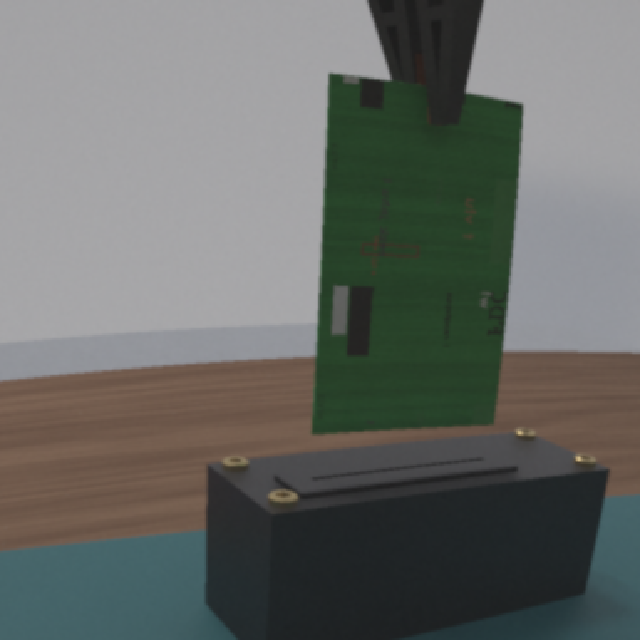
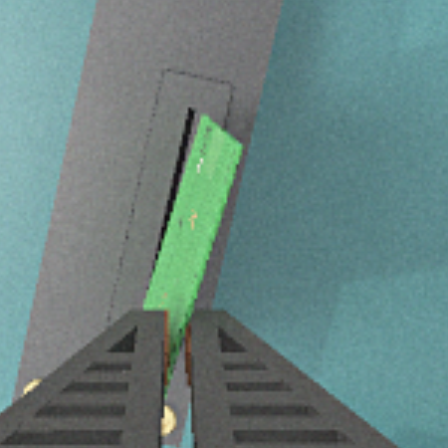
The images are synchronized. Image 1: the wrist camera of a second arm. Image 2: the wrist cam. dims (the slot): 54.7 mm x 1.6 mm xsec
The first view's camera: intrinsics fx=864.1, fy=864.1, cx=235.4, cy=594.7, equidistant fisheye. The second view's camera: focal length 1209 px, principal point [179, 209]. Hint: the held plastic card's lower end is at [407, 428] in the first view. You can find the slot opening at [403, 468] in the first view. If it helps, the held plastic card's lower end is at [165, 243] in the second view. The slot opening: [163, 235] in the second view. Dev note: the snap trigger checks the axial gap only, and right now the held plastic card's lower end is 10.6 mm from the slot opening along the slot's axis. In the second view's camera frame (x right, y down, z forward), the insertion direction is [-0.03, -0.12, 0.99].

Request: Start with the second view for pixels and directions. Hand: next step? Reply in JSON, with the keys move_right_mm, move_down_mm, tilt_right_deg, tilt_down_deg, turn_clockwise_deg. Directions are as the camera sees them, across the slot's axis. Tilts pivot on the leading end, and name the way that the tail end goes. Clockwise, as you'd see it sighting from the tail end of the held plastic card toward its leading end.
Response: {"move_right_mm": 0.0, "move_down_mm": 0.0, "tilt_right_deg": 0, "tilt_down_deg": 0, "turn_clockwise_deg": -4}
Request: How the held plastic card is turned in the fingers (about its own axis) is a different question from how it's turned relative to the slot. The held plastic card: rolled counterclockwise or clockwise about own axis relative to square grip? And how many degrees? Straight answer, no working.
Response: Clockwise, 17 degrees
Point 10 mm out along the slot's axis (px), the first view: [407, 431]
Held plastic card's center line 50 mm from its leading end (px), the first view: [424, 232]
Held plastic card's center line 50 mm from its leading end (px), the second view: [171, 290]
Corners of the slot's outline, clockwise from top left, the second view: [187, 111], [195, 113], [140, 357], [133, 355]
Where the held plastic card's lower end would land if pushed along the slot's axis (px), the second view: [164, 235]
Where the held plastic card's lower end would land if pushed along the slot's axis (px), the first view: [404, 468]
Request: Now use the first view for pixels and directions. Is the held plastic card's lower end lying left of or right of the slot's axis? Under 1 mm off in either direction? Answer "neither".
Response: neither
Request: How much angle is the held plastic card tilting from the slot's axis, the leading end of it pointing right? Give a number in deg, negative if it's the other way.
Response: 0
